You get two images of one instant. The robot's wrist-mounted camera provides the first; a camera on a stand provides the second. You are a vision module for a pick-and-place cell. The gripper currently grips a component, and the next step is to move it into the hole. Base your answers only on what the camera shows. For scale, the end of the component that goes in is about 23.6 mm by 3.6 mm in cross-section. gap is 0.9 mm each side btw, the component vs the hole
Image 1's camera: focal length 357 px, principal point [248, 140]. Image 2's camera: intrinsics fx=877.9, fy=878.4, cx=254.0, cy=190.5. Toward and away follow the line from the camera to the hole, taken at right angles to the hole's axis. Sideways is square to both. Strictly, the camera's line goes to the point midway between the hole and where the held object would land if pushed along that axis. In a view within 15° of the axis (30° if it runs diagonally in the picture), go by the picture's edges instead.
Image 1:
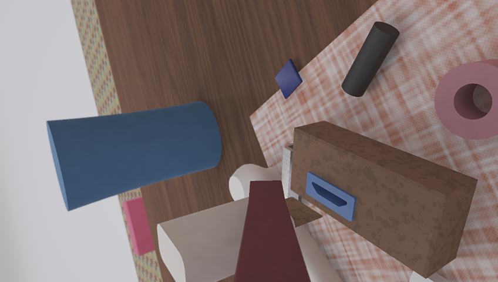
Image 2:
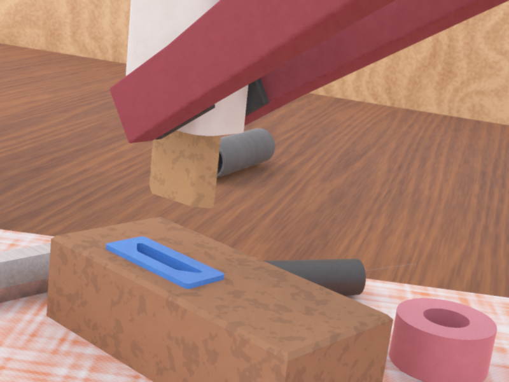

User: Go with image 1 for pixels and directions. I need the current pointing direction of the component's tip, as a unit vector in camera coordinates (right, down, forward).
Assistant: [0.85, -0.18, 0.50]
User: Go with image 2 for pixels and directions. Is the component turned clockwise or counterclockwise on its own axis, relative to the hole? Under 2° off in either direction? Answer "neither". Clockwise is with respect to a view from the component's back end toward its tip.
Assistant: counterclockwise
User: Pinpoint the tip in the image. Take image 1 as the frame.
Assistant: [307, 208]
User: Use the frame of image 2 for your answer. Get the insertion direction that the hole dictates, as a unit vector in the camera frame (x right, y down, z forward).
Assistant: [-0.12, 0.96, 0.26]
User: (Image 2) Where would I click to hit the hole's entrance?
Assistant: [163, 258]
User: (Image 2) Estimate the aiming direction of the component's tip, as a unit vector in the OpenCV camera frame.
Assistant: [-0.10, 0.97, 0.23]
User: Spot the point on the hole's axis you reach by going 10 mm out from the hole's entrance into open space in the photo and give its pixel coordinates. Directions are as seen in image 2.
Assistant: [167, 223]
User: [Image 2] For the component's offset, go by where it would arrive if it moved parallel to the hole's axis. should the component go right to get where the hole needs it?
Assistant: no
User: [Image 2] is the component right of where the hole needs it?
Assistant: yes
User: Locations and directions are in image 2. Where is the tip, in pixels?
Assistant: [176, 198]
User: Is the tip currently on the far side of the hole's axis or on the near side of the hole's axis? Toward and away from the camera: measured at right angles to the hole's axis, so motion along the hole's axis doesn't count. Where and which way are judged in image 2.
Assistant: near side
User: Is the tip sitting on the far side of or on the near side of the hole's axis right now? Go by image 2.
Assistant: near side
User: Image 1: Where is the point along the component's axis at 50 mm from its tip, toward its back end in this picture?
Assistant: [217, 240]
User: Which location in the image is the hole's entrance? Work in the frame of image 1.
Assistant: [328, 195]
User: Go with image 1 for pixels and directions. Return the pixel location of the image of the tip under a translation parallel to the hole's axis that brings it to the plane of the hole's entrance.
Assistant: [332, 198]
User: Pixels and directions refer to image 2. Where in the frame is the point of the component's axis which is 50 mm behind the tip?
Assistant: [192, 4]
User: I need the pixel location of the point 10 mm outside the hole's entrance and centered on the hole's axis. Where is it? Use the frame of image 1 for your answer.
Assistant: [314, 201]
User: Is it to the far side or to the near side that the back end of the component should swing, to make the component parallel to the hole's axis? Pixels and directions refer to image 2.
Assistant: near side
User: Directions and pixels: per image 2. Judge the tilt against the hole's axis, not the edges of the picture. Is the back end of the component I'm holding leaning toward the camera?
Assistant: No.
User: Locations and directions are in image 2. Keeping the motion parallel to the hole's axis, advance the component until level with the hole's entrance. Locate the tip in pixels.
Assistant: [169, 262]
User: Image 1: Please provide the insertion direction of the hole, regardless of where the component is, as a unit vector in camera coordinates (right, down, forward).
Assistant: [0.83, -0.20, 0.52]
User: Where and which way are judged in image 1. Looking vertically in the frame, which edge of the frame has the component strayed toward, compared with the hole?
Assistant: The bottom edge
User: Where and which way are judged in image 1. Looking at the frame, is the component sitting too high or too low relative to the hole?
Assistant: Too low
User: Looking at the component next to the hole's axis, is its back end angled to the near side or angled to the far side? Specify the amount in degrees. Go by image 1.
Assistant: far side, 1°
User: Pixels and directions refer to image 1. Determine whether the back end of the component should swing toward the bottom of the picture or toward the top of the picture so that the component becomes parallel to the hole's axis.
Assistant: down
